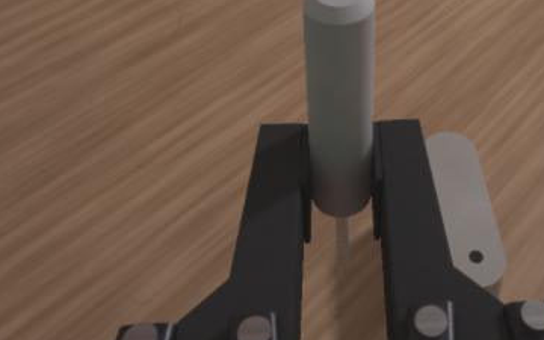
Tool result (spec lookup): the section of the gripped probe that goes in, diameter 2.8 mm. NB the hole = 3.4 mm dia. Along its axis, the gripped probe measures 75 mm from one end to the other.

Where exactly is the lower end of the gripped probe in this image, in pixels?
(343, 275)
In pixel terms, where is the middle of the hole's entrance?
(476, 256)
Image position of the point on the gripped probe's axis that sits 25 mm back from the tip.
(341, 199)
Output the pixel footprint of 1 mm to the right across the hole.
4.4
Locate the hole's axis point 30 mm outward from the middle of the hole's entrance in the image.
(489, 165)
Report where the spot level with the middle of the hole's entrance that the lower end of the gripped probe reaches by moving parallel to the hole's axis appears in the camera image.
(343, 280)
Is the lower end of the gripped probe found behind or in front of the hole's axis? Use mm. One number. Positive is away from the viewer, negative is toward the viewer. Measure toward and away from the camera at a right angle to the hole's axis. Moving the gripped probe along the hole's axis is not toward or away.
-9
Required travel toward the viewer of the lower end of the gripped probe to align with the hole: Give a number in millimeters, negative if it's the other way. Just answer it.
-9
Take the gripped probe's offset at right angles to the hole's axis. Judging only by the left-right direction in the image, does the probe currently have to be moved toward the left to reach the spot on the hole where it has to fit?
No
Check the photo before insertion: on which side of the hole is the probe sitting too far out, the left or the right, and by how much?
The left, 29 mm
